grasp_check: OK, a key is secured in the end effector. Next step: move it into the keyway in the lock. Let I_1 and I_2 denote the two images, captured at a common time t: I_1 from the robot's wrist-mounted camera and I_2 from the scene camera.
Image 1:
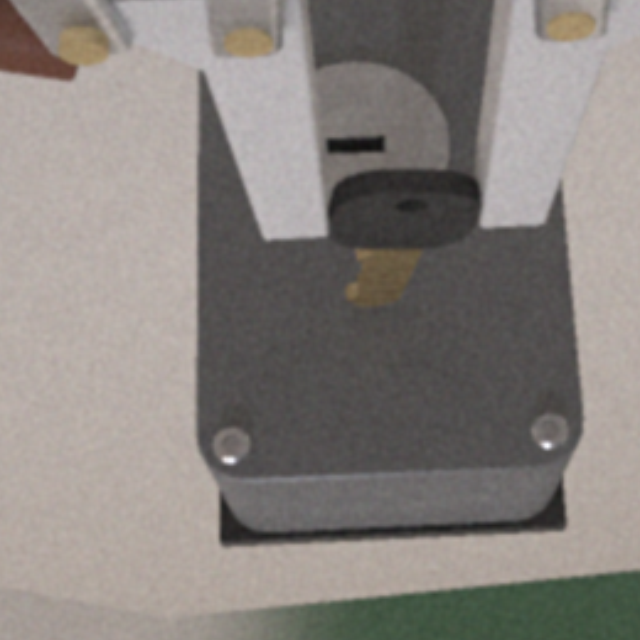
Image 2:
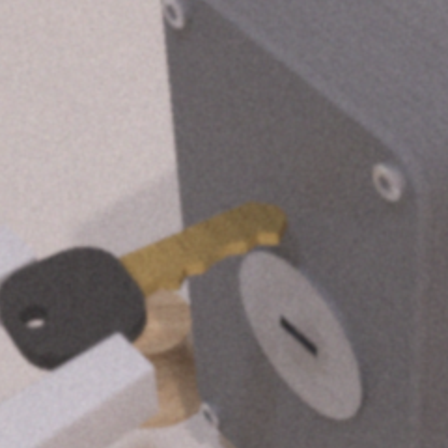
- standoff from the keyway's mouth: 1.4 mm
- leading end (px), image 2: [283, 216]
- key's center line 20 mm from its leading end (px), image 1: [387, 251]
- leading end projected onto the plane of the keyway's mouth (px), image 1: [367, 302]
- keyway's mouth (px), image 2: [298, 336]
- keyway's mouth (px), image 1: [355, 145]
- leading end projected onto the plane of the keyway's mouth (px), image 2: [291, 212]
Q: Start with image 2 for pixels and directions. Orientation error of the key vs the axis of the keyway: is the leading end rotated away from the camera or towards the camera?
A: towards
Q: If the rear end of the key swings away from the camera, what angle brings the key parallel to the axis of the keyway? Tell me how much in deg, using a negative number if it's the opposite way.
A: -5
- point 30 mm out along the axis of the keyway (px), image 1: [350, 51]
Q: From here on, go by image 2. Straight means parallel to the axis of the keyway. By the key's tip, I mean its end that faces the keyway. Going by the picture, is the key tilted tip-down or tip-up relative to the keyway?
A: tip-down
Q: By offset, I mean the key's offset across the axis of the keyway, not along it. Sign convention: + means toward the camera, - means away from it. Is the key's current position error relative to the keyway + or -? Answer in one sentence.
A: The error is +.
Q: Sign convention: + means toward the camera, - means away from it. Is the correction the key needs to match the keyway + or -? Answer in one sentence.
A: The correction is -.
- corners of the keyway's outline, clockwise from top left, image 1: [326, 138], [384, 135], [385, 152], [326, 154]
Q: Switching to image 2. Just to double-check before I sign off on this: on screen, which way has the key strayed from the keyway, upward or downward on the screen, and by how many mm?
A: Upward, 16.7 mm
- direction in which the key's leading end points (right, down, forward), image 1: [-0.17, 0.35, 0.92]
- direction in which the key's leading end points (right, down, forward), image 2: [0.87, -0.40, 0.29]
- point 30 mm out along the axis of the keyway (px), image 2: [144, 433]
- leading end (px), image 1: [367, 299]
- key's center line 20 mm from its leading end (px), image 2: [162, 268]
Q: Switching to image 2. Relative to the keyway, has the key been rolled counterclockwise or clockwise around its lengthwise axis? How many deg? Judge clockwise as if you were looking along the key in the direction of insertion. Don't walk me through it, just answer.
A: 1 degree counterclockwise
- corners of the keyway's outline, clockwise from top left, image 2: [279, 313], [317, 347], [317, 359], [280, 325]
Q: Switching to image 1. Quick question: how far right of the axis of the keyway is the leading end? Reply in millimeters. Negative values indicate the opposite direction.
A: 0.4
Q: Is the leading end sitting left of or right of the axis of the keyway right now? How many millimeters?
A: 0.4 mm right
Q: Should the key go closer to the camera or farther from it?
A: Farther
